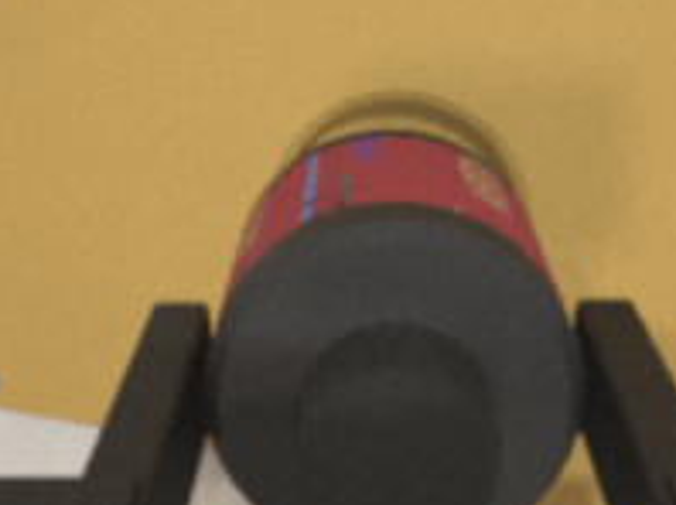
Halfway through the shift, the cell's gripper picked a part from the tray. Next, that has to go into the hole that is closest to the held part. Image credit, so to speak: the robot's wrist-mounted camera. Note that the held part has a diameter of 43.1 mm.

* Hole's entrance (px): (397, 225)
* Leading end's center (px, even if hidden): (387, 273)
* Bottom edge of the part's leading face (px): (386, 395)
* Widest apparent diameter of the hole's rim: 246 px
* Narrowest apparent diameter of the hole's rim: 239 px
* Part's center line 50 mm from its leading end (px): (395, 438)
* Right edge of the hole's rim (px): (520, 227)
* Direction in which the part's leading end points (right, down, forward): [0.01, -0.39, 0.92]

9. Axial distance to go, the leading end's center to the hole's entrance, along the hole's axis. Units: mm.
Unclear when looking along the axis: roughly 40 to 63 mm. A side view would settle it.
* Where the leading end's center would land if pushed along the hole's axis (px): (398, 210)

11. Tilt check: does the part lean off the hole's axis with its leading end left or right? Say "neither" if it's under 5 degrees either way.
neither

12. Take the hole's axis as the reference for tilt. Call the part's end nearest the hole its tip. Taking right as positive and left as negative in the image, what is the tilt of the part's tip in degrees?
-3°

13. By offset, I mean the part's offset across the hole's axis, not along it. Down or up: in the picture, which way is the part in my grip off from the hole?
up

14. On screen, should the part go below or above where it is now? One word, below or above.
below

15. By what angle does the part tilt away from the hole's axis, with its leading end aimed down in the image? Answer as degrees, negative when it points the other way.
-6
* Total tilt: 7 degrees
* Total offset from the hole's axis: 2.8 mm
